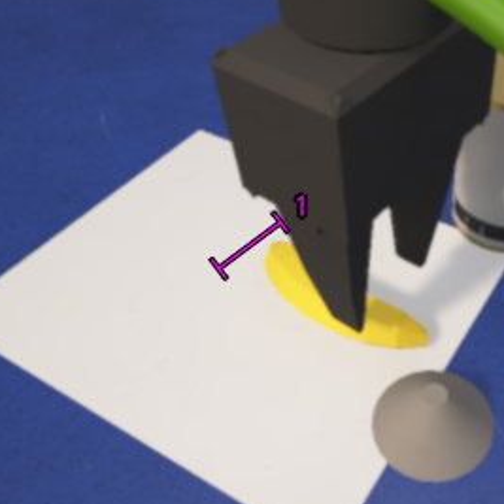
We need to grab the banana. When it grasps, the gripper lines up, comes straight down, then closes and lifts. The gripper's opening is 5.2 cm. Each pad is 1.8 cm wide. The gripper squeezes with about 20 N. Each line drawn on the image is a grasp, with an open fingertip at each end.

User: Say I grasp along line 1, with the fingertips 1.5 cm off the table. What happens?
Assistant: The fingers miss it, and close on air.
